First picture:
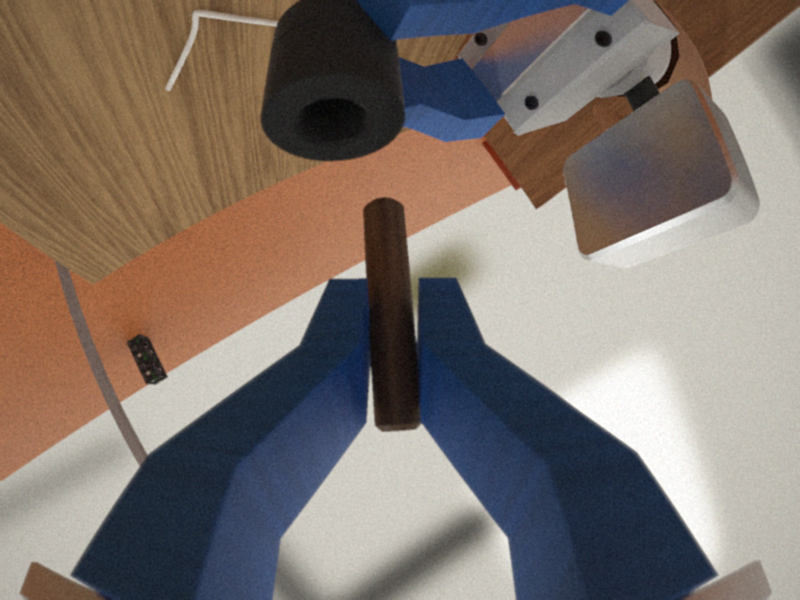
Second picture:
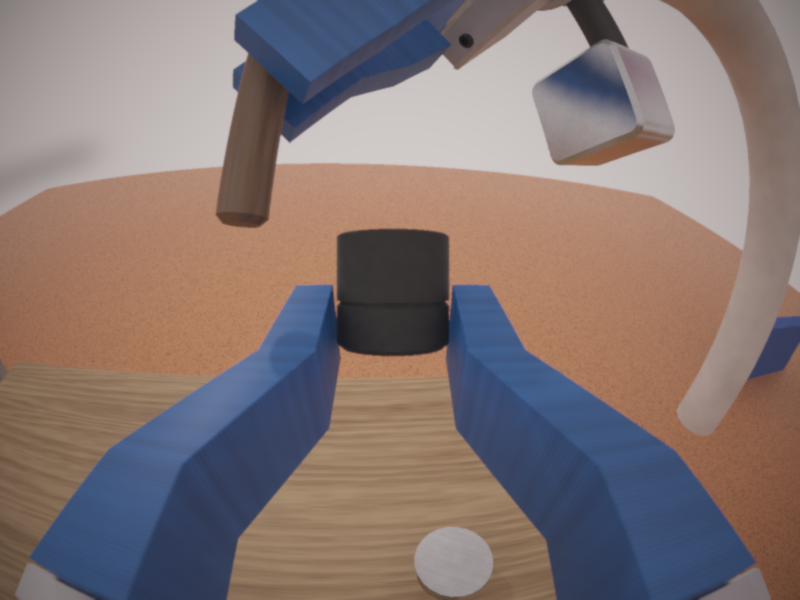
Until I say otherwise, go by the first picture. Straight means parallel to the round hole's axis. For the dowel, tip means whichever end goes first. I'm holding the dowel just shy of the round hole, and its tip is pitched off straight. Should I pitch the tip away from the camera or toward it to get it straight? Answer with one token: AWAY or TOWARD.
TOWARD
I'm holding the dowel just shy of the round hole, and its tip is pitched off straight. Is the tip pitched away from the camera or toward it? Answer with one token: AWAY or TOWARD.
AWAY
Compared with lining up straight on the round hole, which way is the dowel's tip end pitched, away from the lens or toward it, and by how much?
Away from the lens, 5.1°
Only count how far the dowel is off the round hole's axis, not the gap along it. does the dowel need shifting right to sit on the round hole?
no
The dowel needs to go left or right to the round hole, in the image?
Left
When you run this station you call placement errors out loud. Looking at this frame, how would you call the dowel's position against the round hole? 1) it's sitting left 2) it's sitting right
2
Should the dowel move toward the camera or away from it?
toward
